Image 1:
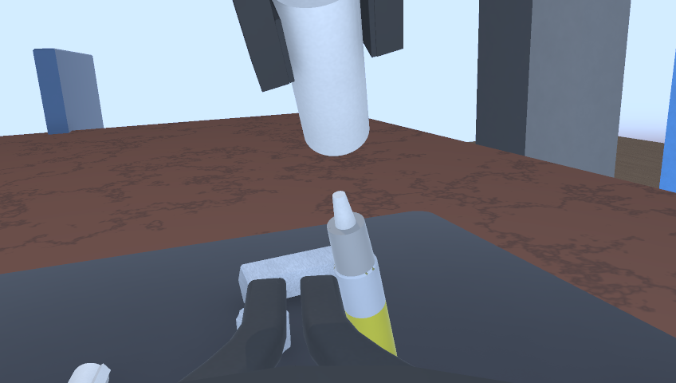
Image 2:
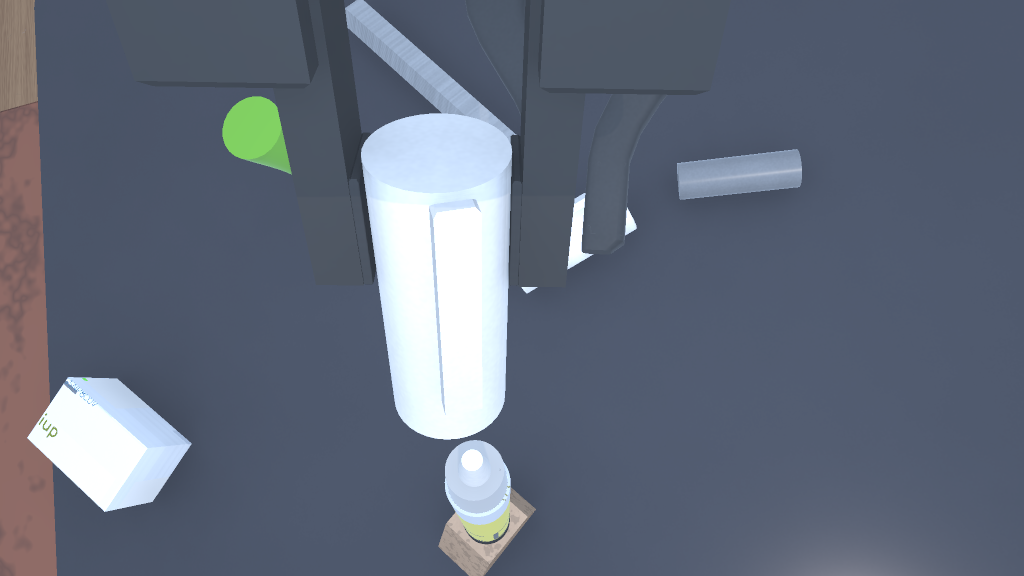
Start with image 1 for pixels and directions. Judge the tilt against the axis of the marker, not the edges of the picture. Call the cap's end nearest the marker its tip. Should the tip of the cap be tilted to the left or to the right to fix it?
The tip should be tilted to the right.
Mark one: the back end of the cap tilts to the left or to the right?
right
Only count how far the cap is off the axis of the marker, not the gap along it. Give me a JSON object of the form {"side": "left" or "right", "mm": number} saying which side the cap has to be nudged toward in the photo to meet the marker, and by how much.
{"side": "left", "mm": 3}
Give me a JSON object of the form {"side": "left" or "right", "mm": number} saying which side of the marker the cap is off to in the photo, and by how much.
{"side": "right", "mm": 3}
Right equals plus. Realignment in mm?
-3 mm
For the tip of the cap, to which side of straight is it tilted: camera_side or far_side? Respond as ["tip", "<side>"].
["tip", "far_side"]
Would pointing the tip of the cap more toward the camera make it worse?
No
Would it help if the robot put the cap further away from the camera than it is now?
Yes
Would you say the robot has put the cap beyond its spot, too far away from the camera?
No
